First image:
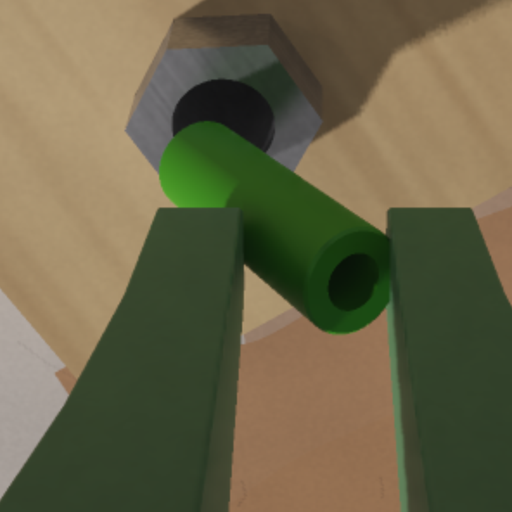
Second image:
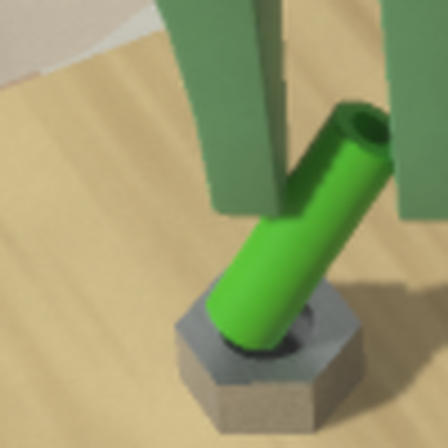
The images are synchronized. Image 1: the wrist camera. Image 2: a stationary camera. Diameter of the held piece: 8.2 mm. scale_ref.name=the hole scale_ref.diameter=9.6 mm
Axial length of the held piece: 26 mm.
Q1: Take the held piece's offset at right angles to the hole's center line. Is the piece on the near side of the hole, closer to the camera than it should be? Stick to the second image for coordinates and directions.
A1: Yes
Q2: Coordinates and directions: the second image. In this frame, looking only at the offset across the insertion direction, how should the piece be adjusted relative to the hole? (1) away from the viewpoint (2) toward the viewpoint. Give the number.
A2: 1
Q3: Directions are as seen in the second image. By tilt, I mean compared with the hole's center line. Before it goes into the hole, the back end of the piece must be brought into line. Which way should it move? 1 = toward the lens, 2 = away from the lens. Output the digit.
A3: 1
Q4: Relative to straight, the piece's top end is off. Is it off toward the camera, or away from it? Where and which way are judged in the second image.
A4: away
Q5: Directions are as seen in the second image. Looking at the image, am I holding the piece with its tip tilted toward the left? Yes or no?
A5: Yes
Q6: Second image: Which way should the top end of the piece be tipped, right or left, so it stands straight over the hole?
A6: It should be tipped left.
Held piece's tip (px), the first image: x=200, y=165
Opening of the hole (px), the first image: x=223, y=125
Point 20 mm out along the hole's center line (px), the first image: x=205, y=249
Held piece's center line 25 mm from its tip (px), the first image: x=343, y=274
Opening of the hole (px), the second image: x=267, y=324
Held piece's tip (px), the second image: x=244, y=318
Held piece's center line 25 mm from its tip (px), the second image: x=364, y=139
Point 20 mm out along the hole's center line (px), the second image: x=255, y=177
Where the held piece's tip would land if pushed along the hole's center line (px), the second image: x=246, y=341
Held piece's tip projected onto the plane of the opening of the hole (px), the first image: x=203, y=148
